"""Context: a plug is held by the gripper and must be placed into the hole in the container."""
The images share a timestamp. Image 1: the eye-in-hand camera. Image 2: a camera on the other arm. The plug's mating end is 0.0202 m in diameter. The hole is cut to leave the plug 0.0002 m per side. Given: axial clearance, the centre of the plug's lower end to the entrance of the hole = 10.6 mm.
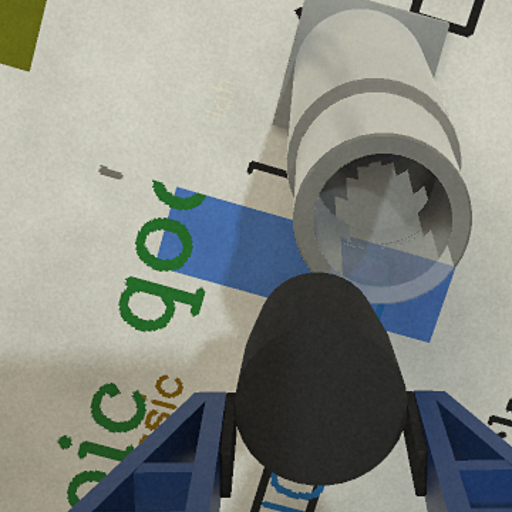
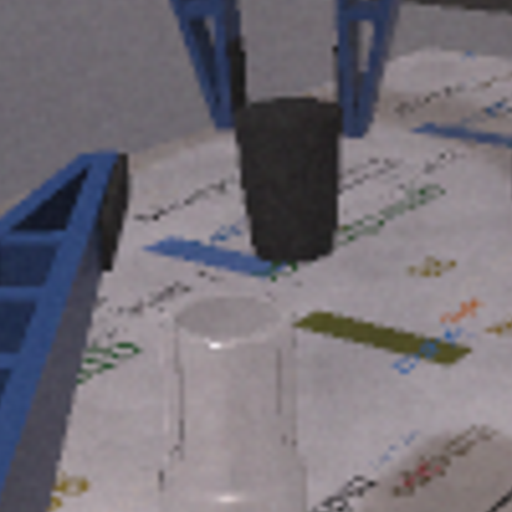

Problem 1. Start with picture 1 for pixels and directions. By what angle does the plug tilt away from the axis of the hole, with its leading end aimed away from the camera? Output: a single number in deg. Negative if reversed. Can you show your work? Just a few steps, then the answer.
If it were straight, the plug would be seen about 21° from end-on
It's seen about 19° from end-on
Its back end leans 21 - 19 = 2° closer to the camera, so its leading end points farther from the camera
Final answer: 2

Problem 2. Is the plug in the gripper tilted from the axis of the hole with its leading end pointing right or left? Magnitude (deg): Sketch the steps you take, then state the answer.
Leading end at (316, 328)
20 mm back along its center line: (319, 379)
If it were straight, that would be at (316, 384)
The difference has a component of 3.4 px right
At about 7.7 px/mm, that's 3.4 / 7.7 = 0.4 mm
Its back end leans asin(0.4 / 20) = 1° that way, so its leading end points left
Final answer: left, 1°

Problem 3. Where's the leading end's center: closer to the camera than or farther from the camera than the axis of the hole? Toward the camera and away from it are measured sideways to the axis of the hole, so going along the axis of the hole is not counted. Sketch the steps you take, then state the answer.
Picture 1: leading end at (316, 328), hole at (382, 221)
Picture 2: leading end at (294, 248), hole at (228, 315)
Let g be the gap along the axis, d the offset away from picture 1's camera, and s the offset to the right in picture 1
s ≈ -10.7 mm
In picture 1 it looks 13.8 mm out along the axis: 0.29 g + 0.95 d + 0.09 s = 13.8
In picture 2 it looks 12.9 mm out along the axis: 0.93 g + 0.36 d + 0.12 s = 12.9
Solving: g = 10.5 mm, d = 12.3 mm
Final answer: farther

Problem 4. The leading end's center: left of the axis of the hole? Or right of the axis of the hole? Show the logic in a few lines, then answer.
Leading end at (316, 328), hole at (382, 221)
Gap along the axis ≈ 10.6 mm
Pushed straight in, it lands at (316, 303)
Its miss has a component of 71.4 px left
Scale that way ≈ 6.68 px/mm
Offset = 71.4 / 6.68 = 10.7 mm
Final answer: left
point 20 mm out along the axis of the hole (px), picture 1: (389, 263)
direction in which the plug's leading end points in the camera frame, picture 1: [-0.05, -0.27, 0.96]
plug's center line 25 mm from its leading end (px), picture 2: (288, 131)
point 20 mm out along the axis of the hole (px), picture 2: (225, 220)
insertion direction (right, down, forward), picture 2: [0.01, 0.98, 0.18]
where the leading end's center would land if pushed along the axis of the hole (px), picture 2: (295, 297)
